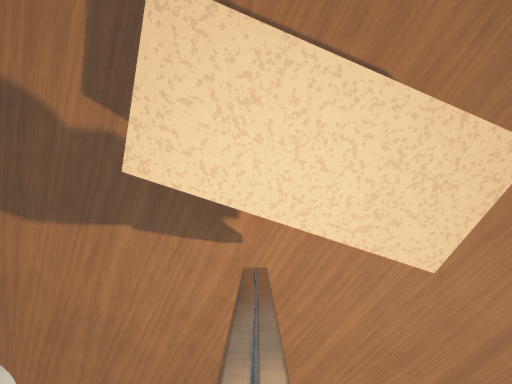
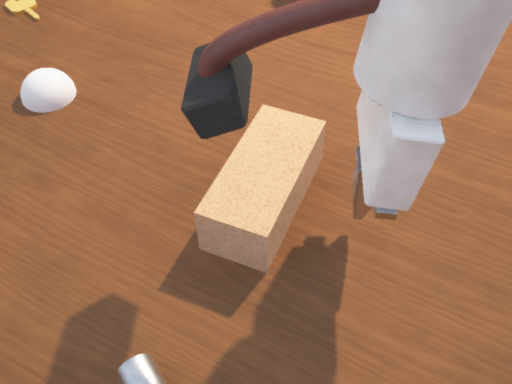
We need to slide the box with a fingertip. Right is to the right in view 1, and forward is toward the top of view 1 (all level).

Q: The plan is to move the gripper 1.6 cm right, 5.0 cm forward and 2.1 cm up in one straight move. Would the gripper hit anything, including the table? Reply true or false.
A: true
